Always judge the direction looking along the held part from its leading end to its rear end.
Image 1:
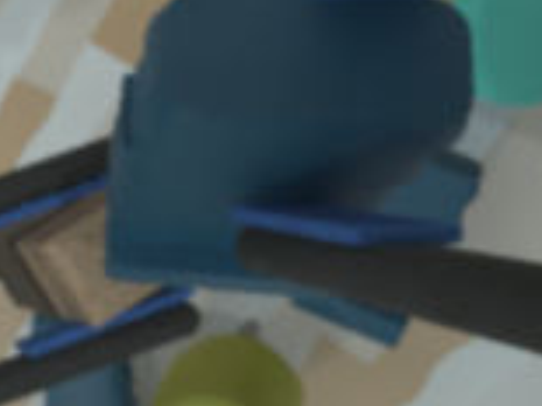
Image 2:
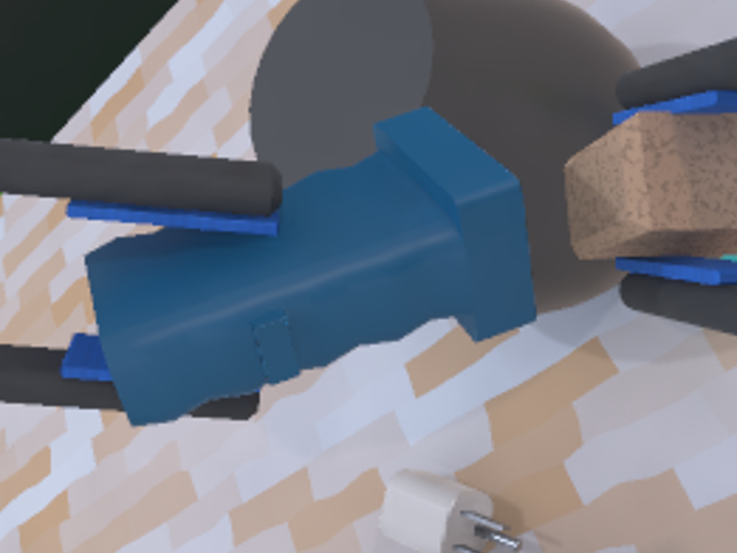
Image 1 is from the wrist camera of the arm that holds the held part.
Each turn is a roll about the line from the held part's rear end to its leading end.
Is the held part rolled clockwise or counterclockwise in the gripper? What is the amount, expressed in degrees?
5° counterclockwise
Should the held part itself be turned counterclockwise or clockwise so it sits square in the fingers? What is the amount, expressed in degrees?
5° clockwise
